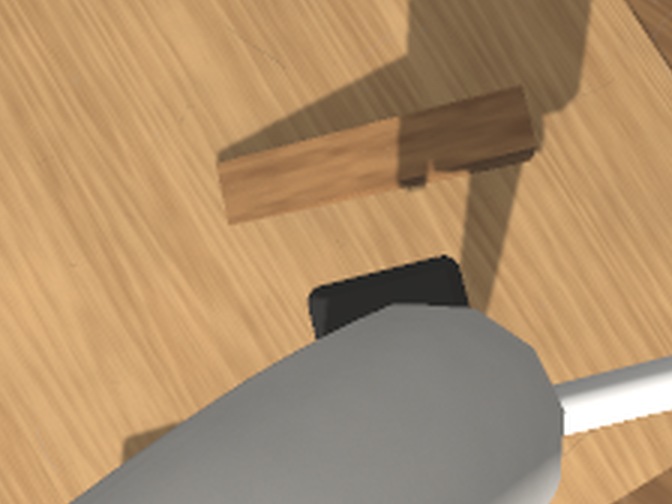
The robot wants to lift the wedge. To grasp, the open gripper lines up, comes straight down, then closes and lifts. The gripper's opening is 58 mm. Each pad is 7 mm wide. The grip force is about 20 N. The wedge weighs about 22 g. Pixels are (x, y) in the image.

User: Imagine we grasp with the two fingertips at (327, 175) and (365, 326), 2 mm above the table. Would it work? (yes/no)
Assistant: no
